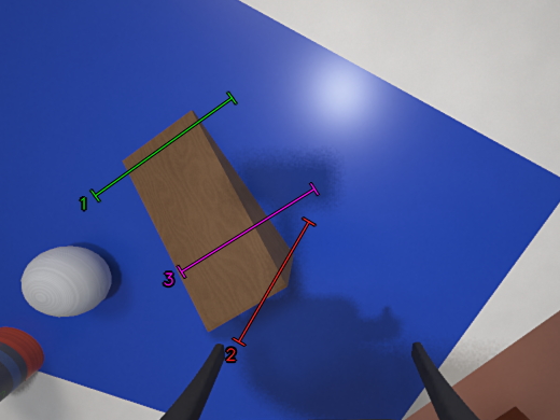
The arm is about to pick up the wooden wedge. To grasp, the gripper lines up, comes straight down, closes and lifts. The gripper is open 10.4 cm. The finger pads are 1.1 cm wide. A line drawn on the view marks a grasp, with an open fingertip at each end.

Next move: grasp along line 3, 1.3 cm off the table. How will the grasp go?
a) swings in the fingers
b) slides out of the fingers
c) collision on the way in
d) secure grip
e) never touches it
d
